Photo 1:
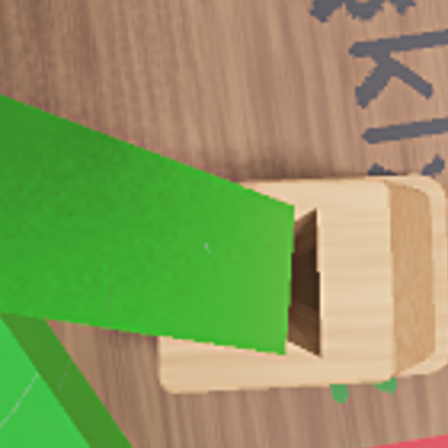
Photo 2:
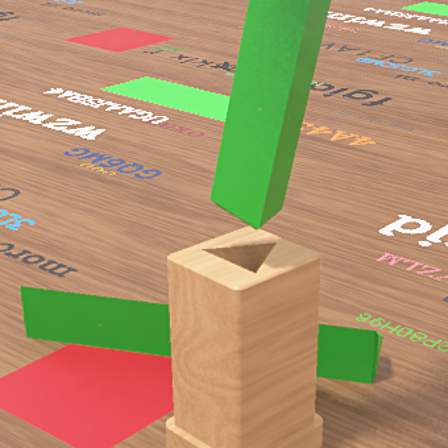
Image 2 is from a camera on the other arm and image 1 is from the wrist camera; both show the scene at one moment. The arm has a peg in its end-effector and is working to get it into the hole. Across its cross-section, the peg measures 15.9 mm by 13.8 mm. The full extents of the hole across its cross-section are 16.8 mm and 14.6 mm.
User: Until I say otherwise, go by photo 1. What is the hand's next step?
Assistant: Swing the peg's back end 9.8° right and 6.5° down in the image, pivoting on its tip. Twist it 3.6° counterclockwise, as seen from its back end. Shift the peg 0.8 mm right and 0.6 mm down in the image. Then push it straight in.
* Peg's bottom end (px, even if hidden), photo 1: (250, 280)
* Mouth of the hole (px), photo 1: (274, 284)
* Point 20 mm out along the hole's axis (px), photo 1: (235, 289)
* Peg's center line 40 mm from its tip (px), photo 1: (73, 236)
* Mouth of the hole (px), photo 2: (244, 254)
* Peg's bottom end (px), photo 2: (249, 216)
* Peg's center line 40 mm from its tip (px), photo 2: (292, 19)
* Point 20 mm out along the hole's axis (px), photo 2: (244, 163)
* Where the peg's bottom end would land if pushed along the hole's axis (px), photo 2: (249, 254)
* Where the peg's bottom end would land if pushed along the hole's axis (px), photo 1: (266, 279)
